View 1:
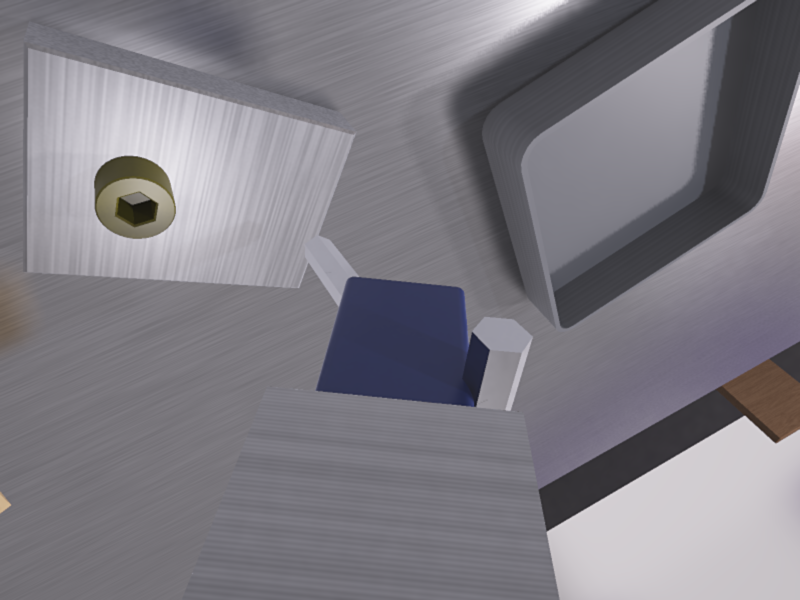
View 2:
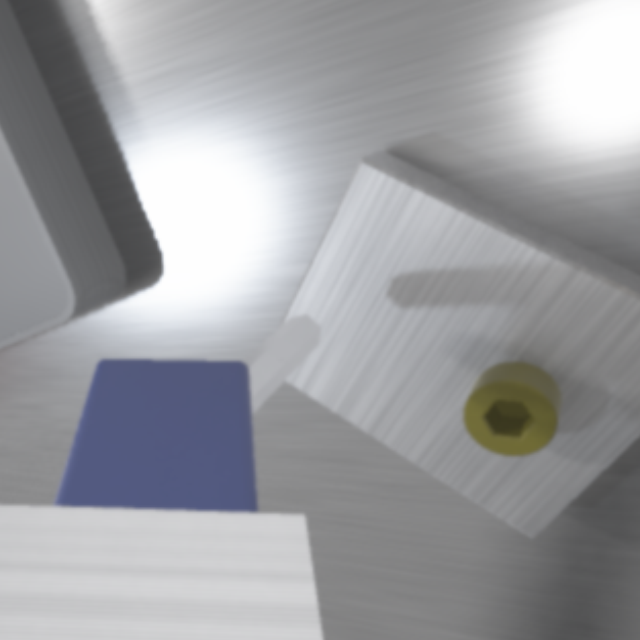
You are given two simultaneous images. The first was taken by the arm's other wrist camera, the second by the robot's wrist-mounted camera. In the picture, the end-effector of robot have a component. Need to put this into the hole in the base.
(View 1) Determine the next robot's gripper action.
Swing the component's rear end 3.4° left and 6.5° to the far side, pivoting on its tip. Turn it 17.0° clockwise, as seen from its rear end. Move the component 39.8 mm left and 19.6 mm to the near side. Then slide it straight in.
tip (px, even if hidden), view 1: x=316, y=247
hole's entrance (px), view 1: x=136, y=209
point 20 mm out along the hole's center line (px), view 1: x=142, y=257
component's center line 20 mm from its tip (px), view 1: x=343, y=284
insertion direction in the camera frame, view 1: [-0.42, -0.64, 0.65]
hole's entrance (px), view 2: x=508, y=420
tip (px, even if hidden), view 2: x=305, y=330
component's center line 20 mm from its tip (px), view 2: x=261, y=372
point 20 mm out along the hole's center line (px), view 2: x=493, y=466
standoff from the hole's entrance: 10.0 mm
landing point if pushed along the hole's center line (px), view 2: x=322, y=316
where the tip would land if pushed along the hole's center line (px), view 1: x=306, y=228

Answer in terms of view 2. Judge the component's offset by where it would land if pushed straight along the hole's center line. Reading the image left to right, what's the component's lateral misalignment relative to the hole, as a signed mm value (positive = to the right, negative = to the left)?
-41.9 mm

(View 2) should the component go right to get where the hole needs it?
yes

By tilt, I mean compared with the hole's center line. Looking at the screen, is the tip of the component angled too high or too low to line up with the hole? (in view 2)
Too high

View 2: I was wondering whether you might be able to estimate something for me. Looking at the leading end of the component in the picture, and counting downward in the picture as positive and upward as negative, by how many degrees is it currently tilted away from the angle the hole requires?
-6.9°

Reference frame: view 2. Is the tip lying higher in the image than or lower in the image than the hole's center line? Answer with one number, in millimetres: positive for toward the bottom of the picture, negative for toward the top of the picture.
-14.5

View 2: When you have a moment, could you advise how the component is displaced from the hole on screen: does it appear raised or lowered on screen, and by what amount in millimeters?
Raised, 14.5 mm
